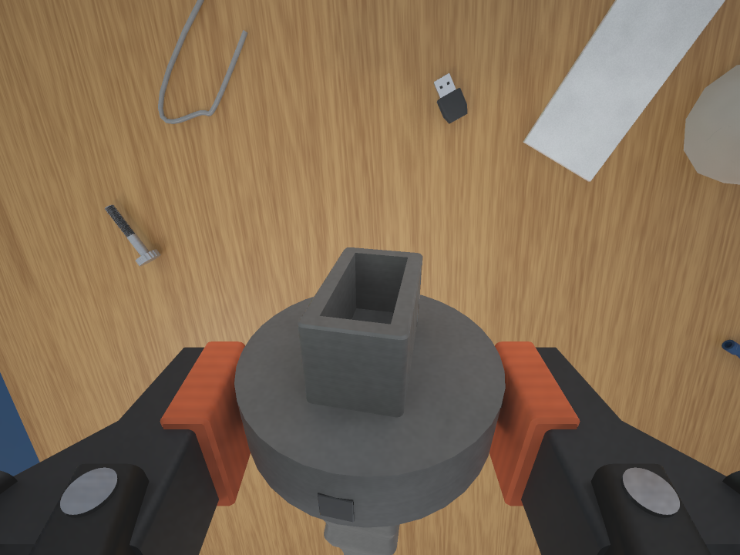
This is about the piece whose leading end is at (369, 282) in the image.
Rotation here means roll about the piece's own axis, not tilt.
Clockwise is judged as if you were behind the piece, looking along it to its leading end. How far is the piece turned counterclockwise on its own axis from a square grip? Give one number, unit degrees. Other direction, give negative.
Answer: 11
